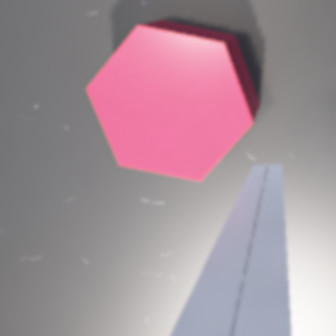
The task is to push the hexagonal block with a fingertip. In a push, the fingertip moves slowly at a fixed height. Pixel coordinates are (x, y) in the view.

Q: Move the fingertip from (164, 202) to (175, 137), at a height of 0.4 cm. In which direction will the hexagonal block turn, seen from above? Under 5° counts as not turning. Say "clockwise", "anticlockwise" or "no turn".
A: no turn
